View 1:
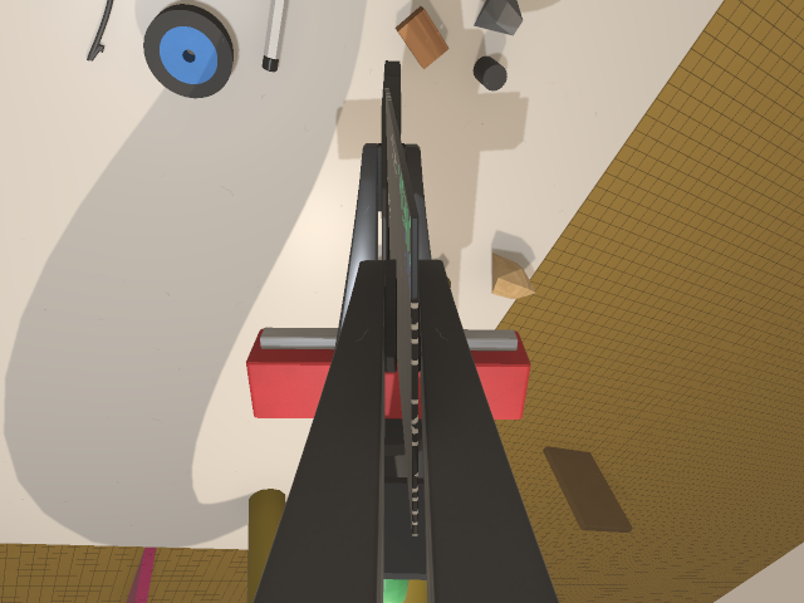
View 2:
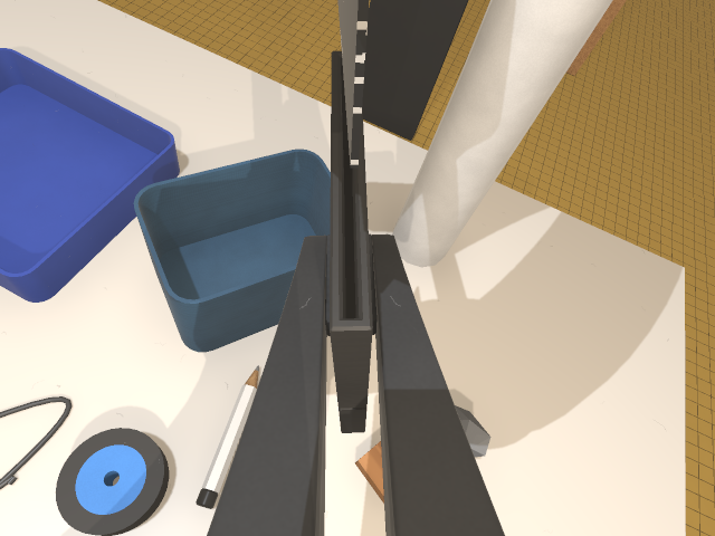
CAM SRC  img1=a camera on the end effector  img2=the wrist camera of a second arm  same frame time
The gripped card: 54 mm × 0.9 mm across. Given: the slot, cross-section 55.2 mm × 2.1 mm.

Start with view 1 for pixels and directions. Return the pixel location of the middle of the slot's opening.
[390, 207]
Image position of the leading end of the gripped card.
[389, 193]
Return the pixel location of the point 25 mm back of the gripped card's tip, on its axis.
[394, 228]
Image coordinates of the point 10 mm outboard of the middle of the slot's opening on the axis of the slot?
[390, 223]
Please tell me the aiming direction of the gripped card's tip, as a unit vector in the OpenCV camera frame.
[-0.07, -0.50, 0.86]
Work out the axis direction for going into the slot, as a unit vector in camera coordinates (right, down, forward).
[-0.02, -0.60, 0.80]
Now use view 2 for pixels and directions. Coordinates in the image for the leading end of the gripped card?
[344, 51]
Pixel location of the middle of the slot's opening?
[347, 159]
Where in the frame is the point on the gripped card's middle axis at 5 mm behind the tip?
[345, 17]
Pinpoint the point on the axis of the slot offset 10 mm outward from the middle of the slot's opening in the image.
[346, 108]
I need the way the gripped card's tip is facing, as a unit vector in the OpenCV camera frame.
[-0.06, 0.63, 0.78]
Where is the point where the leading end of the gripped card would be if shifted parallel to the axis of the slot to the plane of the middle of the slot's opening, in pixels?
[345, 115]
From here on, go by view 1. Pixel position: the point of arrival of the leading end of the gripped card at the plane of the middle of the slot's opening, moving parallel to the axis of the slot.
[390, 175]
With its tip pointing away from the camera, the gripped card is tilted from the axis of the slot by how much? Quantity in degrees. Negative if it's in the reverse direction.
+7
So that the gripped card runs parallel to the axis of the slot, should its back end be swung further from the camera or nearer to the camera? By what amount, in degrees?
7 degrees further
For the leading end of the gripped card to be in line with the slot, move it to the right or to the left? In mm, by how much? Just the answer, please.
0 mm
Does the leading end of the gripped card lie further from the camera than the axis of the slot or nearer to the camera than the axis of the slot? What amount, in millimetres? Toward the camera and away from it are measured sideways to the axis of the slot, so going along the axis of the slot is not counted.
10 mm nearer
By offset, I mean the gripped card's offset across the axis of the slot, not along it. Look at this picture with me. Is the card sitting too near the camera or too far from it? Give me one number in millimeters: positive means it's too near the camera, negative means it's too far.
+10 mm
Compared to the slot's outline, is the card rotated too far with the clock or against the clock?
against
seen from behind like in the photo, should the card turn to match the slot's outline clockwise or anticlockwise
clockwise
